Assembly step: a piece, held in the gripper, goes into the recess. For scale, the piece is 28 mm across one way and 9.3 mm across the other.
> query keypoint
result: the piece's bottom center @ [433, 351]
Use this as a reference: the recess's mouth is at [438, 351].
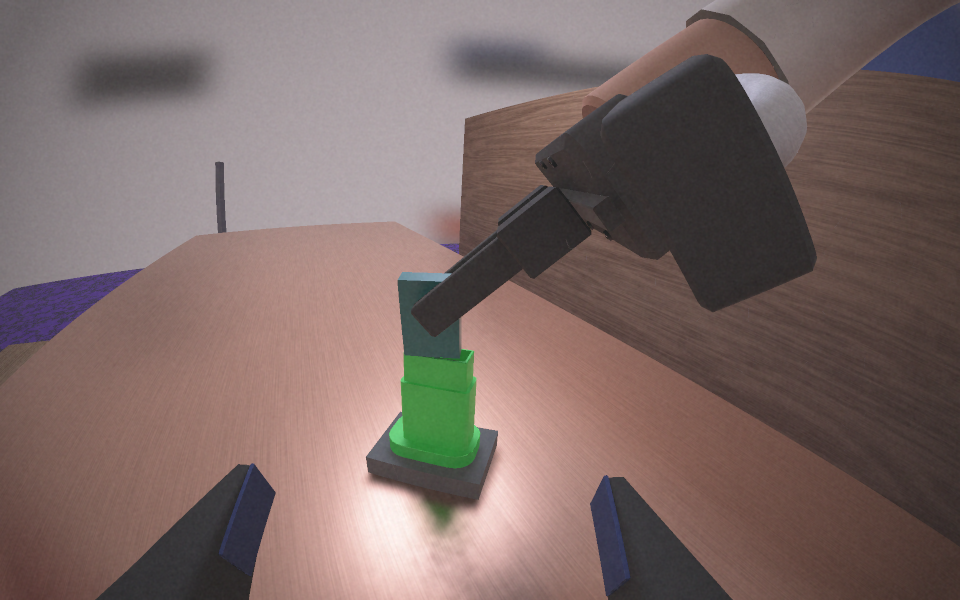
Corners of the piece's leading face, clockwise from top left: [408, 345], [461, 348], [459, 358], [404, 355]
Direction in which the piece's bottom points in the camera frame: [-0.02, 0.88, 0.47]
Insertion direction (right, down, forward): [-0.05, 0.95, 0.32]
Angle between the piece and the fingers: 49 deg
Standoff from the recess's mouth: 2.1 mm
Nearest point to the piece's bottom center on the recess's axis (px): [439, 347]
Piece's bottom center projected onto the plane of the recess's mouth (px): [433, 355]
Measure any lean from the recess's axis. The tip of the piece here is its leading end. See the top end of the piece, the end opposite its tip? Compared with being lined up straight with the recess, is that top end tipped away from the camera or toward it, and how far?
Toward the camera, 9 degrees.
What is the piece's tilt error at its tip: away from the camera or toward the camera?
The tip is off by 9° away from the camera.
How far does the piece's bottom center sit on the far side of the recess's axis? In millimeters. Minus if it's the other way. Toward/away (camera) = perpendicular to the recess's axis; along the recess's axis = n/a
-4.8
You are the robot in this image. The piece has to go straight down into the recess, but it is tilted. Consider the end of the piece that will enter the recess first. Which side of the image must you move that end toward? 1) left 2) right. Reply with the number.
1
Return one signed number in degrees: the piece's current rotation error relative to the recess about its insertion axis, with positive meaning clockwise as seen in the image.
-10
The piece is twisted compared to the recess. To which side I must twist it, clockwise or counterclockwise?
Clockwise
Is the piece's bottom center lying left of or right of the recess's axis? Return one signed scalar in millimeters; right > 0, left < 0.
-2.9
